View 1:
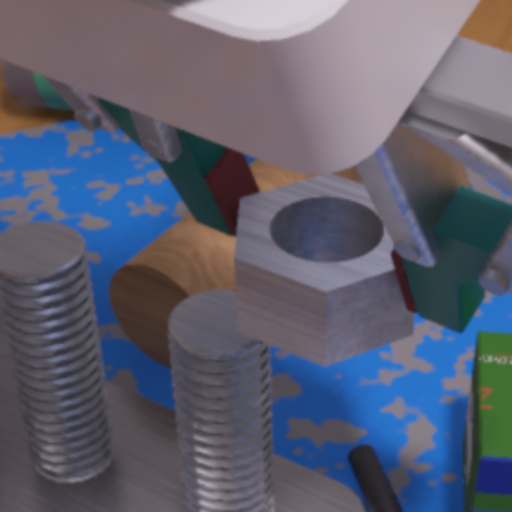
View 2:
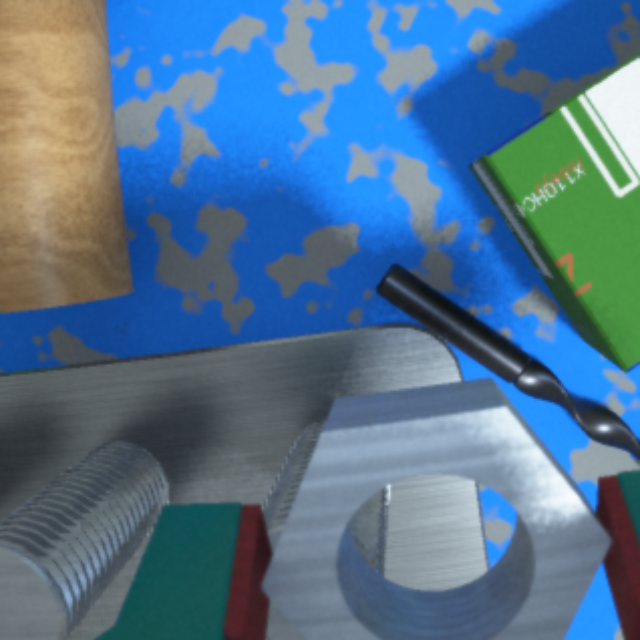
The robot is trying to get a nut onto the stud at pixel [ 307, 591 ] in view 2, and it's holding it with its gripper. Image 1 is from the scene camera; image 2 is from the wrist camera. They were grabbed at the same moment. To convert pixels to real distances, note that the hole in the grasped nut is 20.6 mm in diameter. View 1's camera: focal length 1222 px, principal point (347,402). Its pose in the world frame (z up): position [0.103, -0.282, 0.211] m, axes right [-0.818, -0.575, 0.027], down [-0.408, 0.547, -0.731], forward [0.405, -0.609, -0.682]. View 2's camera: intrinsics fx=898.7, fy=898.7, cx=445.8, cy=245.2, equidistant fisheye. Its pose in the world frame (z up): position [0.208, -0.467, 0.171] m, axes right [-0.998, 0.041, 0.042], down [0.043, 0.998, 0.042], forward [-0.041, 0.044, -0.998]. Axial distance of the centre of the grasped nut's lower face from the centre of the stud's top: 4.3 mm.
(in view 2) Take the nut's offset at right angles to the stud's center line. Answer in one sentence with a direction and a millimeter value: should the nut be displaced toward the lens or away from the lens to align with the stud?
It should be displaced 14.2 mm away from the lens.

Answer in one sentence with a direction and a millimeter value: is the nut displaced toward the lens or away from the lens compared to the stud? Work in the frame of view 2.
It is displaced 14.2 mm toward the lens.

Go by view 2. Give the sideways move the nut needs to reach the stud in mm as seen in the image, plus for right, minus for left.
-14.5 mm

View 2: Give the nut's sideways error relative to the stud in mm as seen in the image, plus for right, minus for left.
+14.5 mm
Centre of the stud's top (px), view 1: (218,319)
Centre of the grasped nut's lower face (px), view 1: (325,303)
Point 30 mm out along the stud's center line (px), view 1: (210,184)
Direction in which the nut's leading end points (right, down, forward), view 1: [-0.03, 0.73, 0.68]
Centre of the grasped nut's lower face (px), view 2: (432,514)
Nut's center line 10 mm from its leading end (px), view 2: (434,544)
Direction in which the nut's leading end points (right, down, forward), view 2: [-0.04, -0.04, 1.00]
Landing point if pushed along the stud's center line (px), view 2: (431,503)
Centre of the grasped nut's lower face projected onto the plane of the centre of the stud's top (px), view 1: (325,321)
